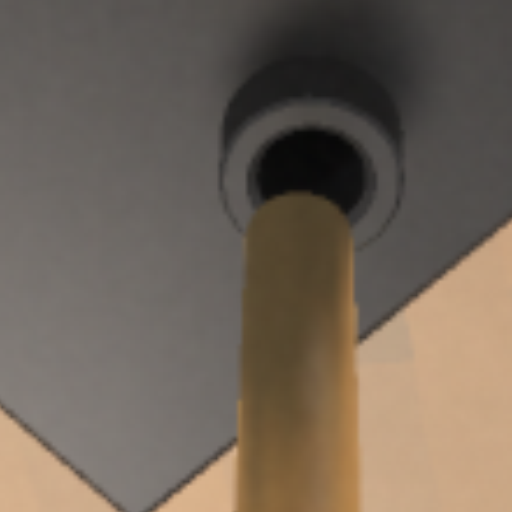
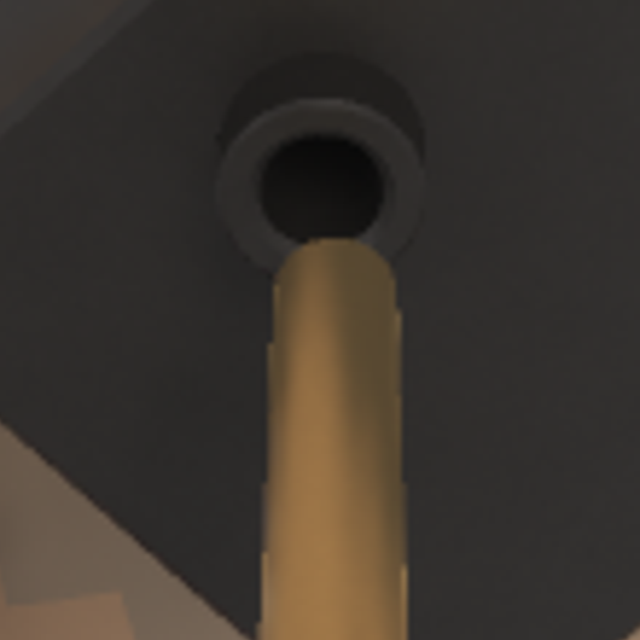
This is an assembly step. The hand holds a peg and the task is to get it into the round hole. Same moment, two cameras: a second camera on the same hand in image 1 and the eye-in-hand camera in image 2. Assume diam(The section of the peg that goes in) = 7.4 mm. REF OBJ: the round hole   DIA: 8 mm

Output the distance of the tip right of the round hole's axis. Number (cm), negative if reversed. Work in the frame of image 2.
0.09
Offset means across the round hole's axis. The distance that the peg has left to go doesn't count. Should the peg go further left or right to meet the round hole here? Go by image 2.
left
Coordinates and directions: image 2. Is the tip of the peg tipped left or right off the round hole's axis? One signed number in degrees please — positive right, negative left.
0
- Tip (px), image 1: x=298, y=240
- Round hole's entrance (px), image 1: x=311, y=182
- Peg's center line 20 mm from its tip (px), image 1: x=298, y=391
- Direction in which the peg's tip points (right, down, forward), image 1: [0.01, -0.42, 0.91]
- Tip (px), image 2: x=335, y=292
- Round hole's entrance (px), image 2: x=321, y=197
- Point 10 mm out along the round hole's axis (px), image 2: x=320, y=269
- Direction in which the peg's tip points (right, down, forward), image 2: [0.01, -0.42, 0.91]
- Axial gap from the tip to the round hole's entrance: 1.10 cm
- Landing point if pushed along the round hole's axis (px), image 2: x=335, y=212
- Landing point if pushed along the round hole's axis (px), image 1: x=299, y=169
